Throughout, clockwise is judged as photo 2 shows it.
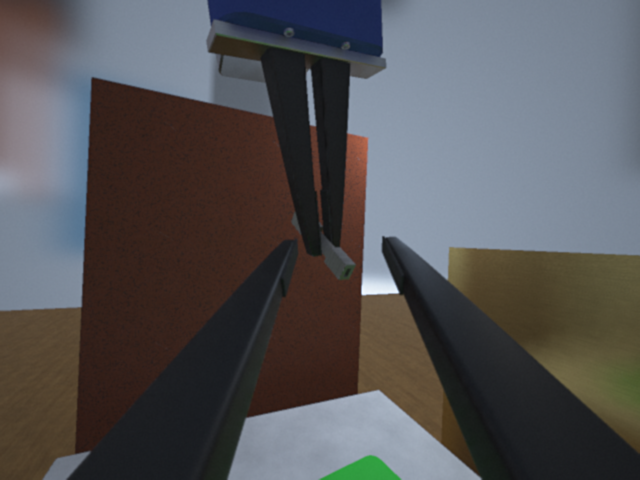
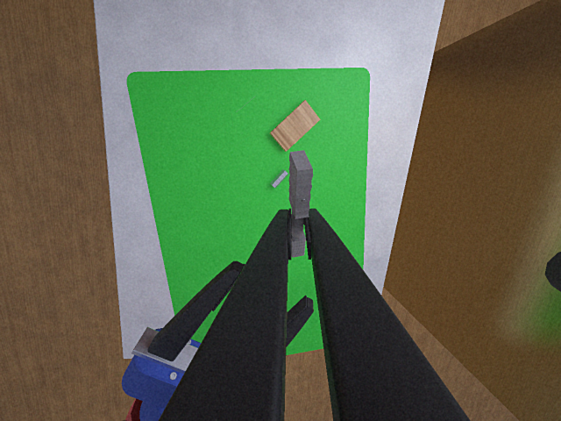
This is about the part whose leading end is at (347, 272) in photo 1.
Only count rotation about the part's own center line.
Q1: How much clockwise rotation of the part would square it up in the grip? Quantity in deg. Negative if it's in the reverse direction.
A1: 12
